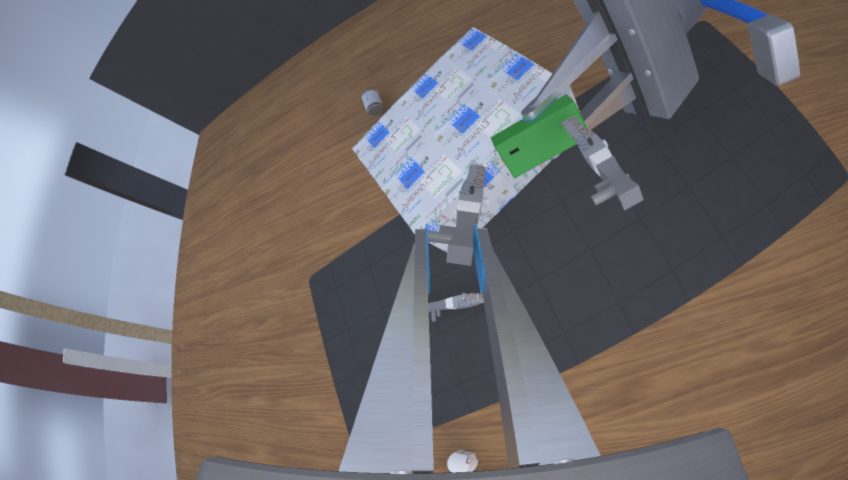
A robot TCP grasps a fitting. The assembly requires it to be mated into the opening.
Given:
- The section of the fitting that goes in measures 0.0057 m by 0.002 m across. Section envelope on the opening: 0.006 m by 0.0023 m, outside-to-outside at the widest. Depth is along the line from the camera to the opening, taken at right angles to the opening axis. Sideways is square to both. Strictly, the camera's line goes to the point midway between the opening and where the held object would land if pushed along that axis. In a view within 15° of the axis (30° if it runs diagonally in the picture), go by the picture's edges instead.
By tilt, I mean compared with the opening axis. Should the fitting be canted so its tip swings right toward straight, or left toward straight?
Left
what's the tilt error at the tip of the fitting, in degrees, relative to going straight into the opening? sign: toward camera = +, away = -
-9°
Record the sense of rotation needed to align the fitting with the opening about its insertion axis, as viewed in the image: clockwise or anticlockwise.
anticlockwise
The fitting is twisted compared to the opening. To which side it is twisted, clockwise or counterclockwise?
Clockwise
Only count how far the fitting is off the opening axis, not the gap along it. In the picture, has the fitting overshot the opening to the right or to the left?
It has overshot to the left.
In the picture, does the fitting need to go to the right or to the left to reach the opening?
It needs to go to the right.
